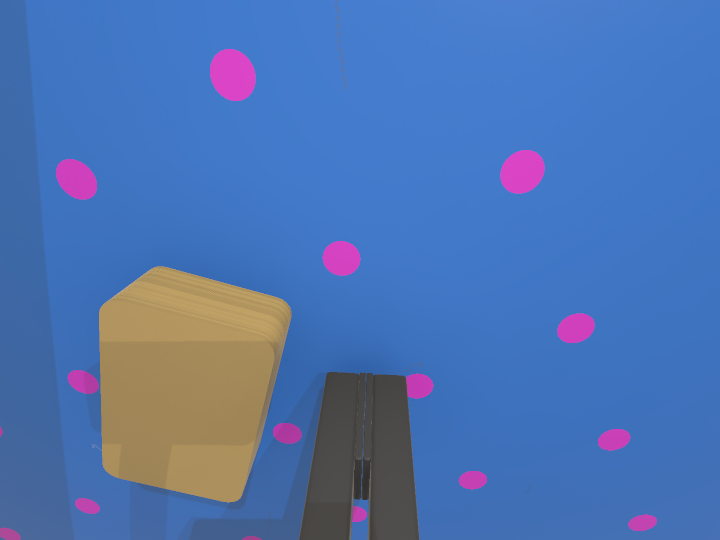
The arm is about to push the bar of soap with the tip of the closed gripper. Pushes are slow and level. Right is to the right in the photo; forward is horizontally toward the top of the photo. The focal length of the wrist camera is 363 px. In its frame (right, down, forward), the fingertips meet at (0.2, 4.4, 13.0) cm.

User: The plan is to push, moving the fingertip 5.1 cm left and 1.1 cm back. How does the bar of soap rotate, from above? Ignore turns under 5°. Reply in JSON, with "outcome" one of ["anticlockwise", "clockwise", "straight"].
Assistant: {"outcome": "clockwise"}

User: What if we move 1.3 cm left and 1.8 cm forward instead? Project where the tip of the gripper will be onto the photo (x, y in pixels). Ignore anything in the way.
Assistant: (328, 351)
